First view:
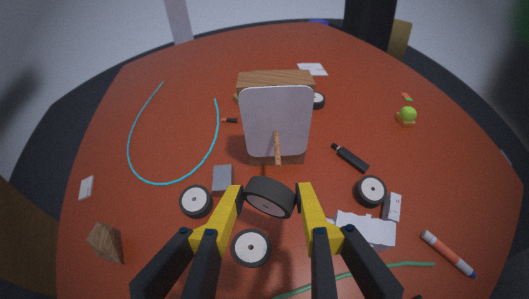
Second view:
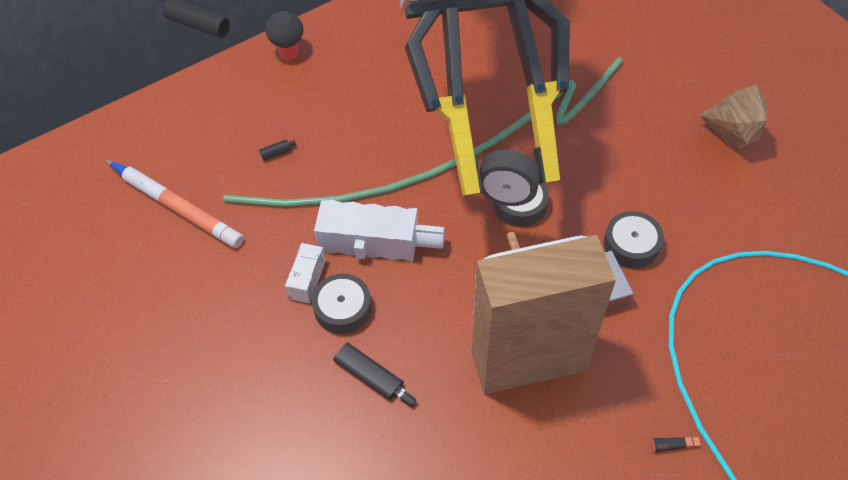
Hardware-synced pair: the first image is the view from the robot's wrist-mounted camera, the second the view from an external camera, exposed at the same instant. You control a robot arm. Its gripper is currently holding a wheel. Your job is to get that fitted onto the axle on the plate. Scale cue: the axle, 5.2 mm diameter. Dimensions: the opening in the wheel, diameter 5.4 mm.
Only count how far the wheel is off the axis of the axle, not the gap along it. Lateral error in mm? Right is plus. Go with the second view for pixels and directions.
7.6 mm
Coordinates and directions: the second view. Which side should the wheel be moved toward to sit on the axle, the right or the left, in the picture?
left
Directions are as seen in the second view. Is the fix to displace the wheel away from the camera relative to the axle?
Yes
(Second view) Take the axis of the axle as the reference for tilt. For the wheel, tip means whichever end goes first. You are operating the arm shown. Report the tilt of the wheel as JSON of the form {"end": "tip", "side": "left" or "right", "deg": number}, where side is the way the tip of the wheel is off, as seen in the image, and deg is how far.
{"end": "tip", "side": "left", "deg": 25}
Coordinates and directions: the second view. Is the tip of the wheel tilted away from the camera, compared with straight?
No
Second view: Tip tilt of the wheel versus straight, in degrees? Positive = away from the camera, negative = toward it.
-11°
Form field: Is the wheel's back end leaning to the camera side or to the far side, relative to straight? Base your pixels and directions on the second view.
The back end leans 11° to the far side.
